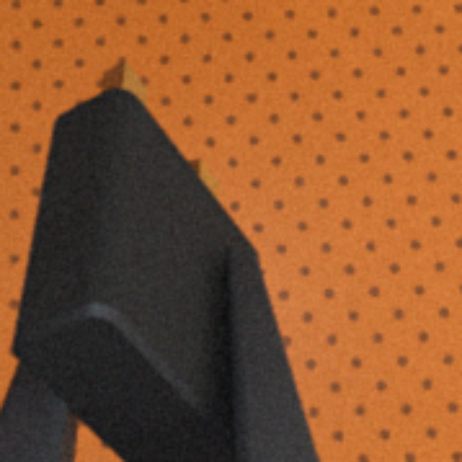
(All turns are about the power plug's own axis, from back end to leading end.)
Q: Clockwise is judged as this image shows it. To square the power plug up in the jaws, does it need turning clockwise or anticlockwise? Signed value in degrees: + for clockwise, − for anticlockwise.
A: 30
